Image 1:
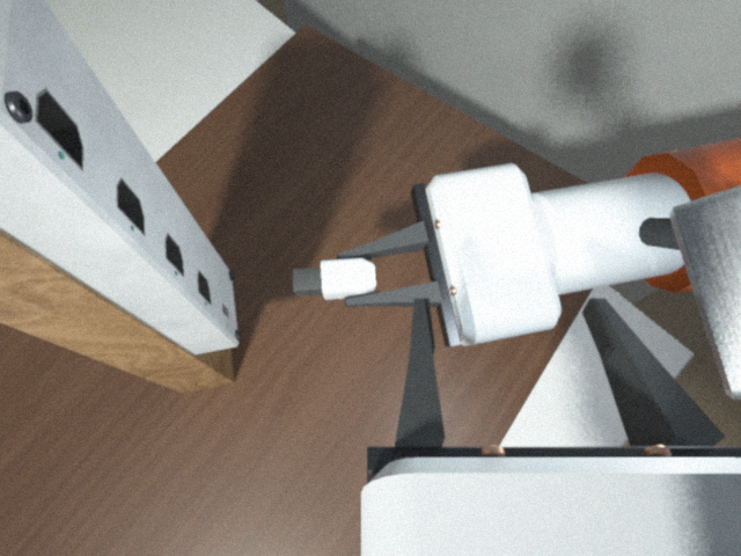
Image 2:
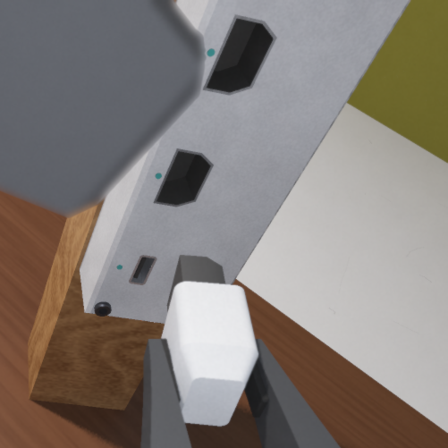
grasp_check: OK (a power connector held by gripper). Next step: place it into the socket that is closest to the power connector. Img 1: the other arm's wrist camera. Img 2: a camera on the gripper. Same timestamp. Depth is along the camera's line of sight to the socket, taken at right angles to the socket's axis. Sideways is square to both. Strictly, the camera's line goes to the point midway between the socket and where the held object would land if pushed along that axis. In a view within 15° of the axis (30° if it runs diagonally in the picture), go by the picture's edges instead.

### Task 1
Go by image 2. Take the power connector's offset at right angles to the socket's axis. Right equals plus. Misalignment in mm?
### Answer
-6 mm
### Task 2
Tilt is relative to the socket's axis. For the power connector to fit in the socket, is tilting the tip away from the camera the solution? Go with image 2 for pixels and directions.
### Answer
No
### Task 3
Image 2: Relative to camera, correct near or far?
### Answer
Near
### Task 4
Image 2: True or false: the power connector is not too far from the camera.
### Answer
False
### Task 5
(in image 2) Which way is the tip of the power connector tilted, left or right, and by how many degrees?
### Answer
Right, 6.1 degrees
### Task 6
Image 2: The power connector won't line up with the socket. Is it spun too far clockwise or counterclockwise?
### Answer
It's spun 11.2° too far counterclockwise.
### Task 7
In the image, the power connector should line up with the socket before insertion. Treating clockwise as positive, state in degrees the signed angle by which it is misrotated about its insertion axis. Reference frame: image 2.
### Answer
-11.2°
